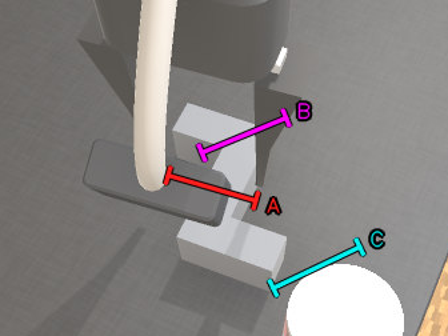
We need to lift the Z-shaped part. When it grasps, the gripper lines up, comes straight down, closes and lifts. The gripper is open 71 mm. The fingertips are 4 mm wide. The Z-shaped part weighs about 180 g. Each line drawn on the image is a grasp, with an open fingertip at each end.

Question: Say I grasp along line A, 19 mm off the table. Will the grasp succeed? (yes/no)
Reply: yes
